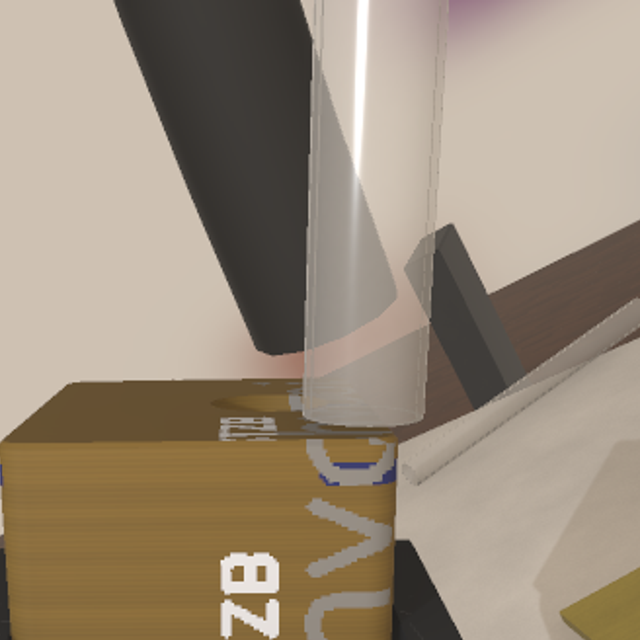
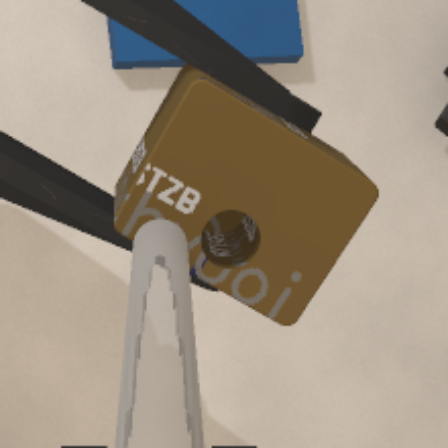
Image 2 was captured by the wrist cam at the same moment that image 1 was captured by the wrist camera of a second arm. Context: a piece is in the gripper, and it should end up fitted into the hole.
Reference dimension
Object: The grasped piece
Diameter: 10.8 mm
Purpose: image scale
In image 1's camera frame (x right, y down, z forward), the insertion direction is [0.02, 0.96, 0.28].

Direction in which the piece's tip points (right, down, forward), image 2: [0.01, -0.41, 0.91]
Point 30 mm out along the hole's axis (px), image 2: [245, 280]
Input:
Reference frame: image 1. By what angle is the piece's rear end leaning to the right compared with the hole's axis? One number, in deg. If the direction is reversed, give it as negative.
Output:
+1
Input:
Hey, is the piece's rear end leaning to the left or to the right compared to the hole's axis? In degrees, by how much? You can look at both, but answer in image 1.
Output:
Right, 1 degree
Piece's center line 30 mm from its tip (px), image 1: [378, 52]
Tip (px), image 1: [362, 415]
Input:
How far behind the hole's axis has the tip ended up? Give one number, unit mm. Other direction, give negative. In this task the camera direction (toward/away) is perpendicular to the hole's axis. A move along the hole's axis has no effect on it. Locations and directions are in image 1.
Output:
-11.0
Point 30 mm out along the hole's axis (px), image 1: [269, 81]
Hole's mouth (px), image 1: [269, 402]
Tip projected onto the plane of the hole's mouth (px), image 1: [362, 419]
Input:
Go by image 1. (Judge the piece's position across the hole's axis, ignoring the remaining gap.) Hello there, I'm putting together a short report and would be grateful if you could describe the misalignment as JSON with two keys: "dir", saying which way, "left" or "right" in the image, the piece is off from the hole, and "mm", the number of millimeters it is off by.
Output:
{"dir": "right", "mm": 8.9}
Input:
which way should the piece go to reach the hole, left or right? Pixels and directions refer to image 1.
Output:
left
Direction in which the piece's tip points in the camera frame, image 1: [0.01, 0.95, 0.31]
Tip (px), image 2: [160, 245]
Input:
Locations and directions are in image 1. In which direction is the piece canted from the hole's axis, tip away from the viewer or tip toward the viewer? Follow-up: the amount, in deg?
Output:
Away, 1 degree
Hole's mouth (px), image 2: [230, 239]
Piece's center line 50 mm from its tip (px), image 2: [159, 323]
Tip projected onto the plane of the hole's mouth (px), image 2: [160, 245]
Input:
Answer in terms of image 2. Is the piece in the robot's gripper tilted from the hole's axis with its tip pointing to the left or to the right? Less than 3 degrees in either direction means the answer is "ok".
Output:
ok
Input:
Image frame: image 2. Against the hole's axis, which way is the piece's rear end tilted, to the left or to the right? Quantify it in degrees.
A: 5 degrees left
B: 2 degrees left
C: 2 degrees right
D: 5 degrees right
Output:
B
